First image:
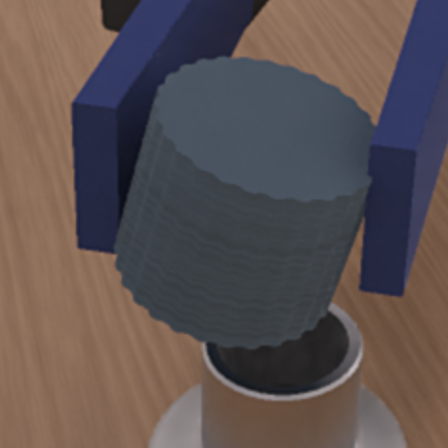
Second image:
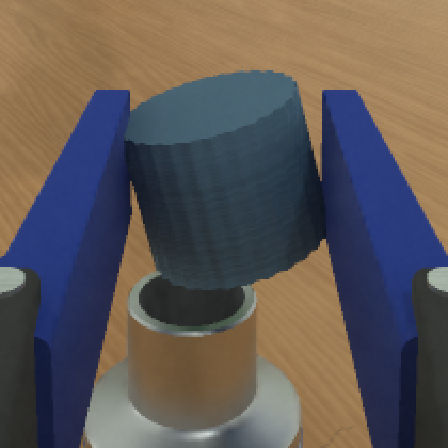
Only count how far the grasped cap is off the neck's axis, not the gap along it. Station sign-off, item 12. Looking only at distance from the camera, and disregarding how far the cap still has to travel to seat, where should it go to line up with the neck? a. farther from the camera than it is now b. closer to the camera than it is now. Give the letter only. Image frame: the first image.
b

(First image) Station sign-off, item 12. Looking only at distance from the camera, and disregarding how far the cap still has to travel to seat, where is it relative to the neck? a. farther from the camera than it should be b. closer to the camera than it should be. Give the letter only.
a

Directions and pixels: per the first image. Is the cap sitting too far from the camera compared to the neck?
Yes

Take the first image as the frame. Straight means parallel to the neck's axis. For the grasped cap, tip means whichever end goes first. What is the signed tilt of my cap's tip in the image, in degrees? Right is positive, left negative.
-13.4°

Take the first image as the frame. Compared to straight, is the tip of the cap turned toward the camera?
No

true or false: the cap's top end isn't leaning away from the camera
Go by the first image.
true

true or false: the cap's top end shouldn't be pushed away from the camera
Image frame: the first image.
false

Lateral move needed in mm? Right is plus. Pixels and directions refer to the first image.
7 mm

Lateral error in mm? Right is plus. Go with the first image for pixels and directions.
-7 mm
